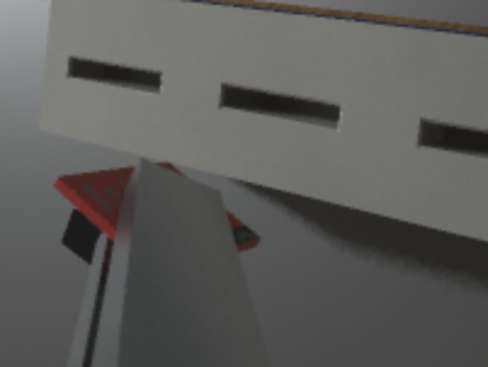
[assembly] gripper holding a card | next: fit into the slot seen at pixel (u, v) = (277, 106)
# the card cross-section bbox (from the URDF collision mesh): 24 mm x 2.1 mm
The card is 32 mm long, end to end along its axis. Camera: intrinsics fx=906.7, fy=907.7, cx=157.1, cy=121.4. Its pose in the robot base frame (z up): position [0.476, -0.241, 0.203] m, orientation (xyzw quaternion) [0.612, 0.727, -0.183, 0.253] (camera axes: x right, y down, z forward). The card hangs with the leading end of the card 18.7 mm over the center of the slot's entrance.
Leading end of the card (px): (211, 202)
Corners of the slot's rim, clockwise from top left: (223, 85), (339, 106), (336, 129), (221, 106)
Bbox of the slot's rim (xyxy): [221, 85, 339, 129]
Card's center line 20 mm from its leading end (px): (148, 216)
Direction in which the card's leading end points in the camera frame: [0.58, -0.04, 0.81]
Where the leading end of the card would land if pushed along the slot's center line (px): (261, 192)
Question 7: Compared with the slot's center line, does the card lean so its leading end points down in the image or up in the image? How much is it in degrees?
0°
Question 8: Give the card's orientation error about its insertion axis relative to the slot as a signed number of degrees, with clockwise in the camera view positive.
23°
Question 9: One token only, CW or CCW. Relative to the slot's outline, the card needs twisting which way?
CCW
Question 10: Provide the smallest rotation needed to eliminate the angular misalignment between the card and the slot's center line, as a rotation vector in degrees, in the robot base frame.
[1, 0, 0]
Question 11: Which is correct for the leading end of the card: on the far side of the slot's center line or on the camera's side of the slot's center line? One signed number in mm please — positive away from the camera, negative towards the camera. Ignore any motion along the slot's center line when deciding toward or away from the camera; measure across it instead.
6.6
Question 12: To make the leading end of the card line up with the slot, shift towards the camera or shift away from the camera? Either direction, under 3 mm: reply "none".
Towards
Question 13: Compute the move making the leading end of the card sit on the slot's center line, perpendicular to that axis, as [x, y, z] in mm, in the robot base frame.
[-17.8, 0.9, 0.0]
